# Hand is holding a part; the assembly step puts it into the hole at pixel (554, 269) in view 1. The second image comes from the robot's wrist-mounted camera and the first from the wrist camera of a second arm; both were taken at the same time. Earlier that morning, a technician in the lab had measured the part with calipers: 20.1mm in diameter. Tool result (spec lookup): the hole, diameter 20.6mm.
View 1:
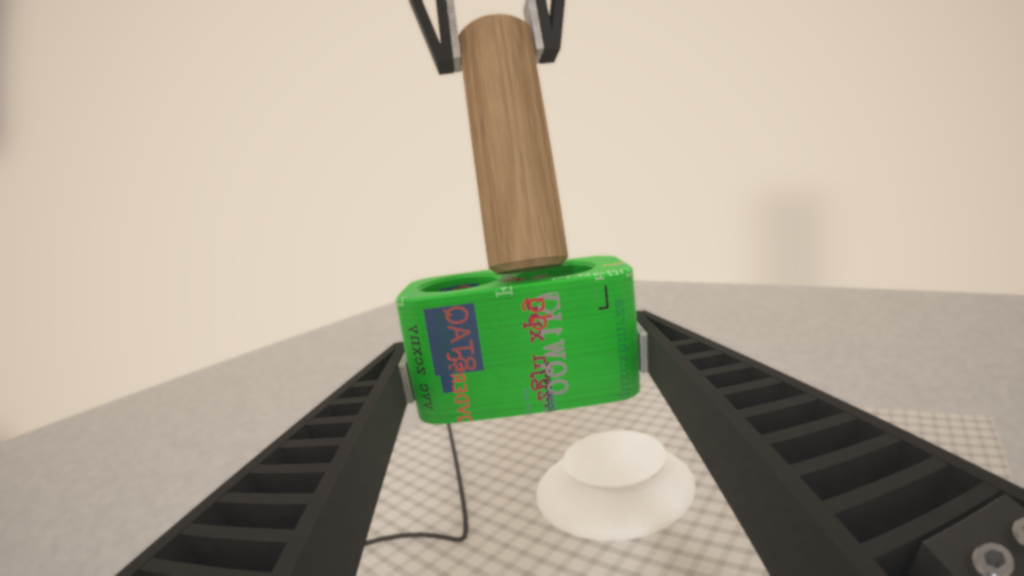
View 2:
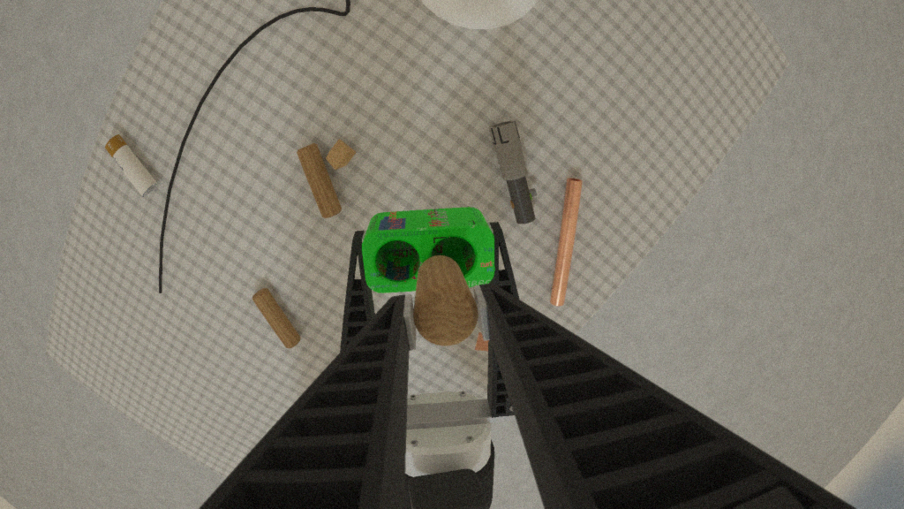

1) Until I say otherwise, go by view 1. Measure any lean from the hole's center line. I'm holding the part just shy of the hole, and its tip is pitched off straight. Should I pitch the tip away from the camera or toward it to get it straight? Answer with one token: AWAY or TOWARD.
AWAY
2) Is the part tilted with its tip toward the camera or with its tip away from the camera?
It's tilted 13° with its tip toward the camera.
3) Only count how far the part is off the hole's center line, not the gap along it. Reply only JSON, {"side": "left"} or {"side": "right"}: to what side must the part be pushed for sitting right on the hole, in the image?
{"side": "right"}
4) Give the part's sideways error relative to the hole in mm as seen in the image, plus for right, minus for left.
-6.3 mm
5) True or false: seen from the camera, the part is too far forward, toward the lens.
True
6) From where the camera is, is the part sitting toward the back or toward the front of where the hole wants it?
front
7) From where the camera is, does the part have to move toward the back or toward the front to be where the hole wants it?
back
